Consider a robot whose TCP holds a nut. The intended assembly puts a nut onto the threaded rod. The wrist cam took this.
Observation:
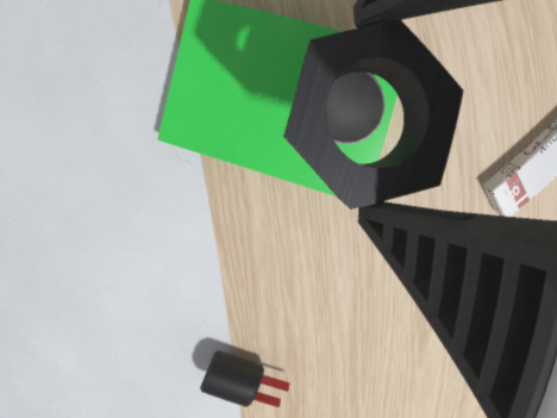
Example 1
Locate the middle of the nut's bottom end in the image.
(361, 117)
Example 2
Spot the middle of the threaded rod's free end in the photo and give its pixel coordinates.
(347, 104)
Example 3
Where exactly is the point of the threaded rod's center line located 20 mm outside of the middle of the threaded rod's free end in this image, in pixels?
(355, 109)
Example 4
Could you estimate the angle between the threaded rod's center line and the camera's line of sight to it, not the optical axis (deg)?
6.6
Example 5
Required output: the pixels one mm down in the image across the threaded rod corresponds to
3.5
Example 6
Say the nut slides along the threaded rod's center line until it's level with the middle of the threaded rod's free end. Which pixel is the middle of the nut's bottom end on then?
(357, 114)
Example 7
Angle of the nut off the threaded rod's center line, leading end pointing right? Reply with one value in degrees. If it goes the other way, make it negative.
-3.5
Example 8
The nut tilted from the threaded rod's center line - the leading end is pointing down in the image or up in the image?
down
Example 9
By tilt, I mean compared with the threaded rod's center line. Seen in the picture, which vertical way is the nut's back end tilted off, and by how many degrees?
Up, 8.4°
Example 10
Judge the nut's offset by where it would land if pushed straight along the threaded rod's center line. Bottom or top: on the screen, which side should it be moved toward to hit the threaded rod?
top
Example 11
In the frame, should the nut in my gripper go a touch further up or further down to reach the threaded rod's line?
up
